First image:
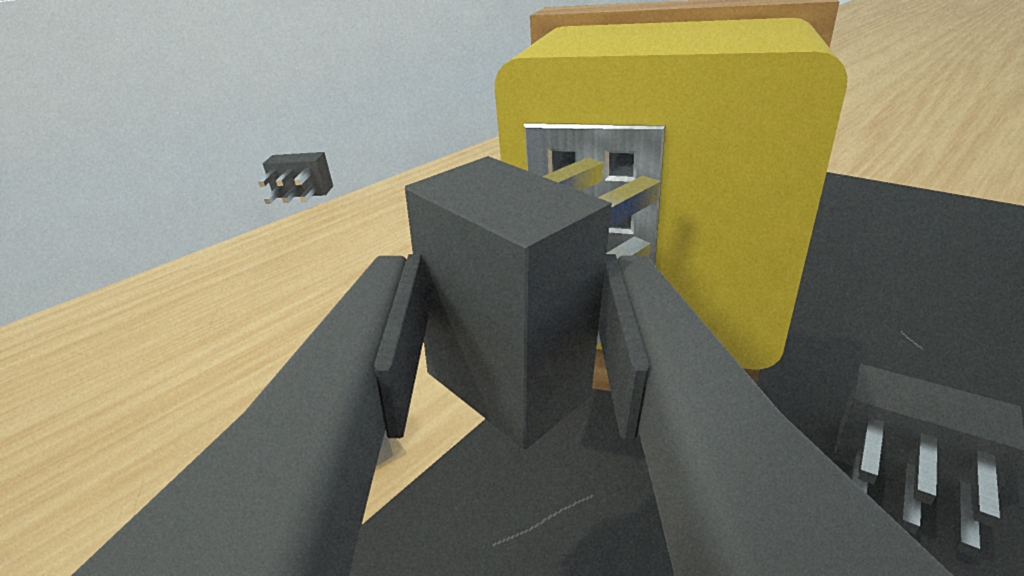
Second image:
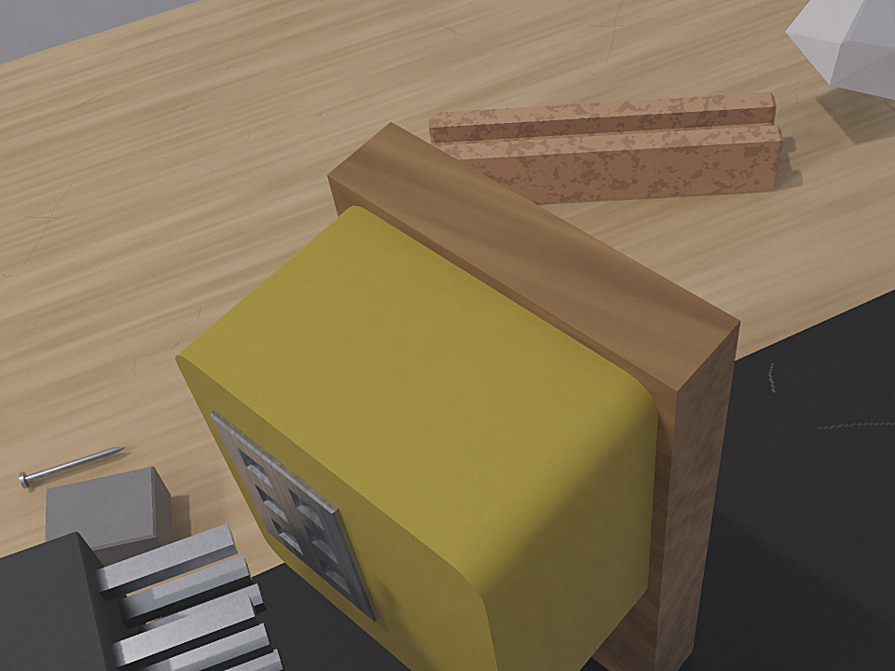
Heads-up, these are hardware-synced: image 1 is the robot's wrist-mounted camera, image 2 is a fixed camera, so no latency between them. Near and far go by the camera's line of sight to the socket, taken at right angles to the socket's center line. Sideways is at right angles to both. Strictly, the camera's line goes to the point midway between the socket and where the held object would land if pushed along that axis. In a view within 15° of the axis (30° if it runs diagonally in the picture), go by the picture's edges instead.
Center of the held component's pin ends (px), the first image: [614, 237]
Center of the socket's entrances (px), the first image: [591, 217]
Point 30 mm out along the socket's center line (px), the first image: [559, 292]
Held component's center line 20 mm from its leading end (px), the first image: [544, 278]
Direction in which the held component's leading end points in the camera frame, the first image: [0.71, -0.40, 0.58]
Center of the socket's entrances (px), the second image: [296, 523]
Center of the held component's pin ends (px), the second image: [258, 602]
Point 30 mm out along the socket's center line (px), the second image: [158, 658]
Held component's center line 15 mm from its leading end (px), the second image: [164, 637]
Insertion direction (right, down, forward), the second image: [0.66, -0.64, 0.39]
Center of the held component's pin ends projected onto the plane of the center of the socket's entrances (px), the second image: [321, 539]
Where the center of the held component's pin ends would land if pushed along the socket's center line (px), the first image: [624, 206]

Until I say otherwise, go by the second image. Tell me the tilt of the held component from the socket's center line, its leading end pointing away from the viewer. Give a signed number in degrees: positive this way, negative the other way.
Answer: -12.3

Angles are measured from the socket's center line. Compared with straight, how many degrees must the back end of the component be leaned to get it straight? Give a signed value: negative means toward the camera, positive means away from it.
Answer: -12.3°

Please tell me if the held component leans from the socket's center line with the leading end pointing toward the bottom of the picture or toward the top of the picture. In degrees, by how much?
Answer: 25.1° down

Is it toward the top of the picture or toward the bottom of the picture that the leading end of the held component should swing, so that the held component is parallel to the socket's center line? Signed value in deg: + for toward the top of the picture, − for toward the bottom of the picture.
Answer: +25.1

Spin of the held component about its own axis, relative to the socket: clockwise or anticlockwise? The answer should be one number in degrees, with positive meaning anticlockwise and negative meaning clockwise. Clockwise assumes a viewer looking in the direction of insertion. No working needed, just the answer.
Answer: -4.5

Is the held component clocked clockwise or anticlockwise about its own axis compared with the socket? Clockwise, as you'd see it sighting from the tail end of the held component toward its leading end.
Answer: Clockwise

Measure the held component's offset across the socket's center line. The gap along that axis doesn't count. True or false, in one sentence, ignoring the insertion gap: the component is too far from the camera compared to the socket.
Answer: False, it is not too far from the camera.
